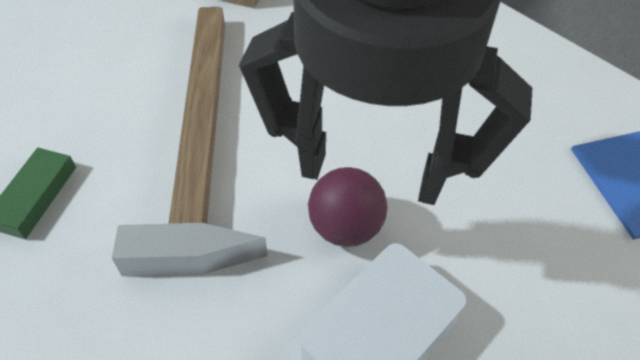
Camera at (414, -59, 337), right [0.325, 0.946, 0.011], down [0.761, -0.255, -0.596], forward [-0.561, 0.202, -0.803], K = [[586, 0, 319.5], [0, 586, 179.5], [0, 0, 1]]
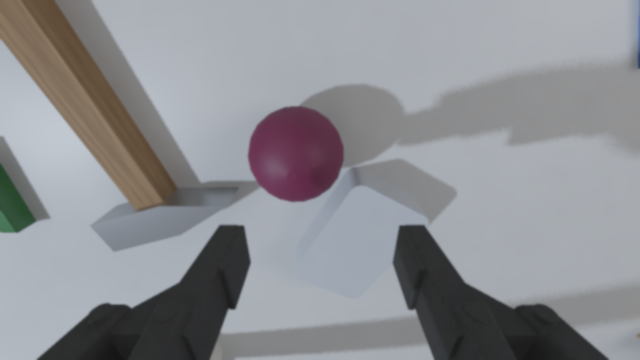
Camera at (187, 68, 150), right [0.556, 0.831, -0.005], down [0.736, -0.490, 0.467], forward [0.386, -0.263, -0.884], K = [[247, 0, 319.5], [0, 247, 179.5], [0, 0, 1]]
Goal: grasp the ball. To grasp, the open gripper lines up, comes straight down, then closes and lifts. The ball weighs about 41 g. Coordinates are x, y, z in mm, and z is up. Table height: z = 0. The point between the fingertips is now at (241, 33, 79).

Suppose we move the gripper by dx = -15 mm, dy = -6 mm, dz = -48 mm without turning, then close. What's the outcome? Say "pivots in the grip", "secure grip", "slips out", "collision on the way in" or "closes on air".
secure grip
